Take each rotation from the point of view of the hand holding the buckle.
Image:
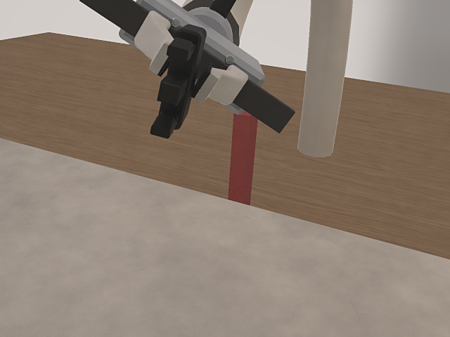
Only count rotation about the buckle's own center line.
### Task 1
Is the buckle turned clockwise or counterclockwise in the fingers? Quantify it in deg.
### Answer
clockwise, 19°
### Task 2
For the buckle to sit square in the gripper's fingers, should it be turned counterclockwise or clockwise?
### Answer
counterclockwise
